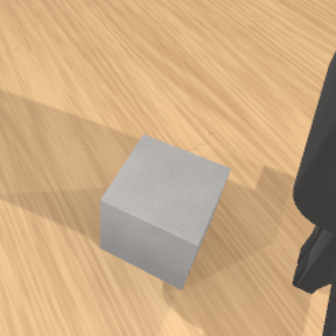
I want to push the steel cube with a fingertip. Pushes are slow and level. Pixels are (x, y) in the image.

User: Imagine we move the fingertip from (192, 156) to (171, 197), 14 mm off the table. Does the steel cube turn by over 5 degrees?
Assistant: No.
